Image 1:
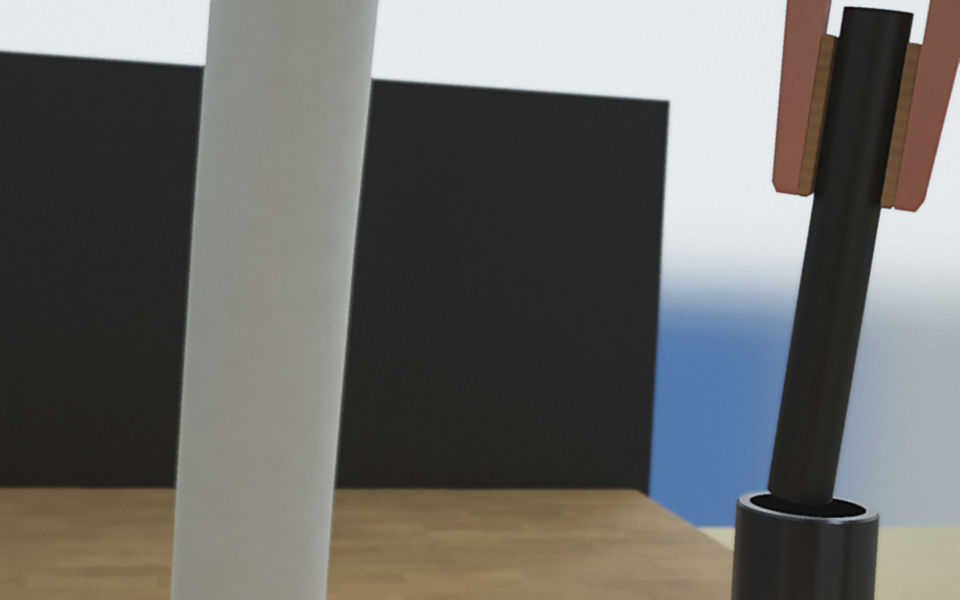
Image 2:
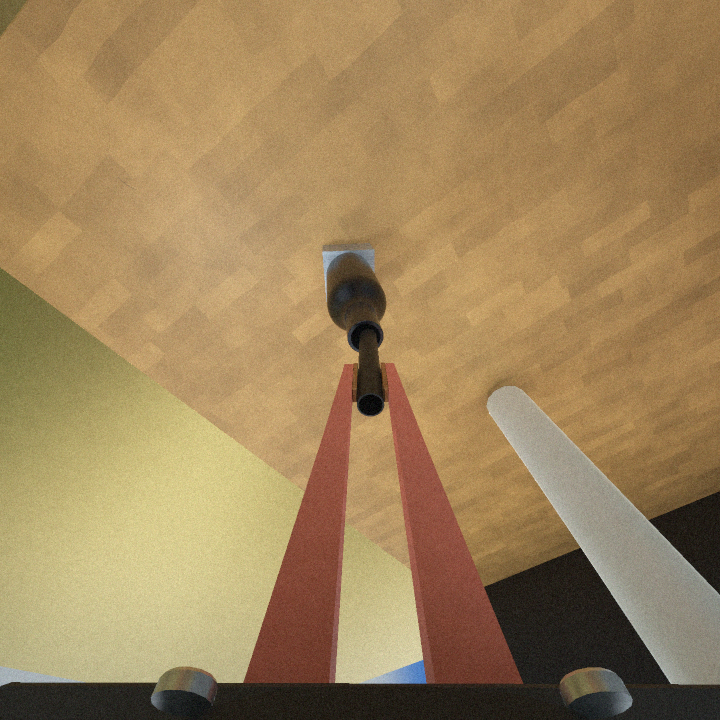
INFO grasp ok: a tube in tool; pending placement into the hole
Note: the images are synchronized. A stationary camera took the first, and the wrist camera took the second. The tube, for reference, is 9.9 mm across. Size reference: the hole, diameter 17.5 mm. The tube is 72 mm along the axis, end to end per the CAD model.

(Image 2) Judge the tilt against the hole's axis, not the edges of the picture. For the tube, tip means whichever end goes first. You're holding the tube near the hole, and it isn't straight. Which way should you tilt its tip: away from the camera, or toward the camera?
toward
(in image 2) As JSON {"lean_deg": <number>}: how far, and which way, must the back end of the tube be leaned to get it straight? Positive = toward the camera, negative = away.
{"lean_deg": -8.0}
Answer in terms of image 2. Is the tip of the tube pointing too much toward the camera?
No
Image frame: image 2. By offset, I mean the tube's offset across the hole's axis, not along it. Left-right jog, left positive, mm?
1.4 mm
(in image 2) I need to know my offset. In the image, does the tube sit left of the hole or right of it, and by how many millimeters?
Right of it, 1.4 mm
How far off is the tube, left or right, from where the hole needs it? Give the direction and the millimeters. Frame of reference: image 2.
1.4 mm right
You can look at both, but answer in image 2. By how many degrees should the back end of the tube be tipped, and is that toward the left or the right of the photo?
4.6°, toward the right.
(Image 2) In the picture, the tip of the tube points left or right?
right
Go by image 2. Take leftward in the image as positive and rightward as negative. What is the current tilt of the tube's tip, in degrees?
-4.6°
